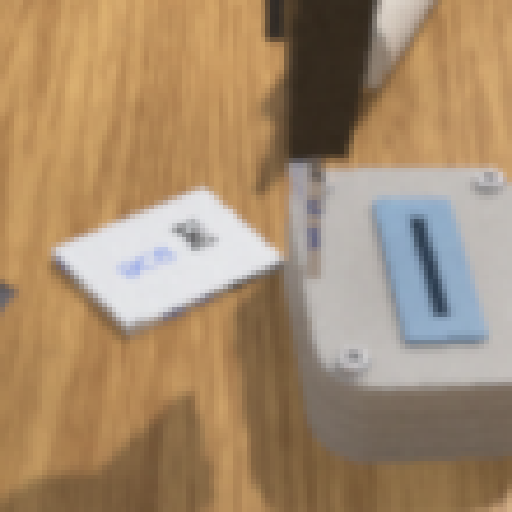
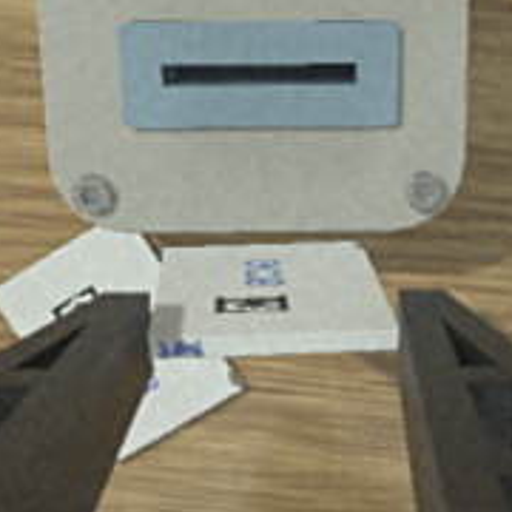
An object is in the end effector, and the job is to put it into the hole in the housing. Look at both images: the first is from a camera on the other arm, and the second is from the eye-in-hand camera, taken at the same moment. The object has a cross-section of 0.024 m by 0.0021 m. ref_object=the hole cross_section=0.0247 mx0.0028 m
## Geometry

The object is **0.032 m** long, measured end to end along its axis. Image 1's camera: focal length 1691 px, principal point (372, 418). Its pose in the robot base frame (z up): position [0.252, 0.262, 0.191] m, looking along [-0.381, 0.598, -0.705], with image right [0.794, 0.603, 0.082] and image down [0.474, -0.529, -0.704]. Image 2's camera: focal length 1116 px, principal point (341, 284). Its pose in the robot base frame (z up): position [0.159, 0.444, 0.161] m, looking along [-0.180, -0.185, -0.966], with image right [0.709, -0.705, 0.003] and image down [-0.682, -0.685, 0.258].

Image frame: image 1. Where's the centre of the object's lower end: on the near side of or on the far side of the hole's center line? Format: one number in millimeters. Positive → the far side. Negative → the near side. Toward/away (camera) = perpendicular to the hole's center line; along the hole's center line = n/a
-4.9
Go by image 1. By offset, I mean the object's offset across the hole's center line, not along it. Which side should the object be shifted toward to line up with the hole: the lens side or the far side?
the far side
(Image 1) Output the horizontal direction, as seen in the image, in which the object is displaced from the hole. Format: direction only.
left
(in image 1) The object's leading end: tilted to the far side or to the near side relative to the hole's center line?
far side
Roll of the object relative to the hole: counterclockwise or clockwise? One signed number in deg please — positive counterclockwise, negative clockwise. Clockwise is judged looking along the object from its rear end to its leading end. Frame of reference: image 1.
0
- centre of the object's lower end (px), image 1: (304, 223)
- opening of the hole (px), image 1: (428, 264)
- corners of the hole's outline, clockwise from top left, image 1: (408, 217), (424, 216), (451, 315), (433, 316)
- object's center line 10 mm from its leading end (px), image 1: (305, 175)
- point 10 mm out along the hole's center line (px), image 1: (435, 215)
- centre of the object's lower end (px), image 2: (263, 252)
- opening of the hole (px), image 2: (259, 74)
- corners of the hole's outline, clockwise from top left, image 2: (160, 64), (356, 62), (356, 85), (161, 86)
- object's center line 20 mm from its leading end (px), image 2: (269, 304)
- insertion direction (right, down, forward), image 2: [0.00, -0.26, 0.97]
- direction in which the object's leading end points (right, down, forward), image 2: [-0.10, -0.30, 0.95]
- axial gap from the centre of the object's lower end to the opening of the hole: 9.6 mm
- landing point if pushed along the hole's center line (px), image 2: (267, 235)
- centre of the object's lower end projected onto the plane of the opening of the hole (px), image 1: (300, 271)
